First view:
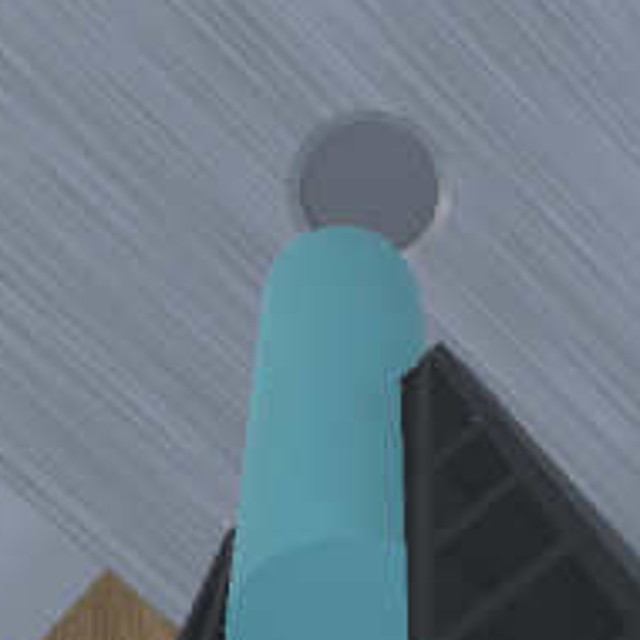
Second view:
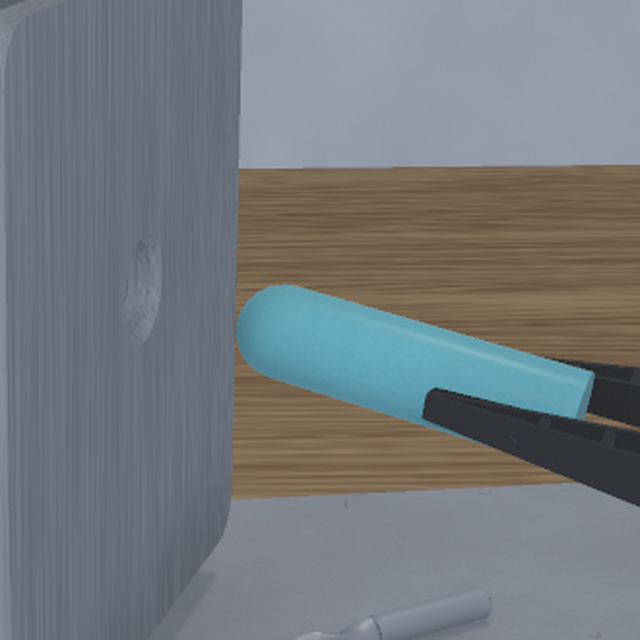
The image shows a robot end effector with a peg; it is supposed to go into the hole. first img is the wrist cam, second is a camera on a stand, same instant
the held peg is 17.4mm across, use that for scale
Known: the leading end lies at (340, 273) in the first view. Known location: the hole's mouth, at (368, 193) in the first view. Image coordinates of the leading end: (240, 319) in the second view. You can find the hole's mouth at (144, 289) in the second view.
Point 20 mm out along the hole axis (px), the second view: (246, 300)
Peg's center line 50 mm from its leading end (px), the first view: (344, 532)
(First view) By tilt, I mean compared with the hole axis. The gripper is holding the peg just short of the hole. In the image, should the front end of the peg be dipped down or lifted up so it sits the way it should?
down
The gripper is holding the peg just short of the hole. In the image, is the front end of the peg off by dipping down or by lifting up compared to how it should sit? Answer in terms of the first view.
up
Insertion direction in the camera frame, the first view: [0.04, -0.36, 0.93]
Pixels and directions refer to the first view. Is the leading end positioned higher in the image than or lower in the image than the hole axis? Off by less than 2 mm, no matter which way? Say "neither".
Lower
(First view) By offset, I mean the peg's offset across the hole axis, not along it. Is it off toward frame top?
No
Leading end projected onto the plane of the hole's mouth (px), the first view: (351, 232)
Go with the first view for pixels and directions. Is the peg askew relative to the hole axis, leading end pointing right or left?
Left
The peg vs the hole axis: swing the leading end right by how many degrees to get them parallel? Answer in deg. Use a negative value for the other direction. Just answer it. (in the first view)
4
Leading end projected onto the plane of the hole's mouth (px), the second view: (134, 307)
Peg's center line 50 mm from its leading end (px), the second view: (508, 399)
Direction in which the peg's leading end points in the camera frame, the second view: [-0.89, -0.27, 0.37]
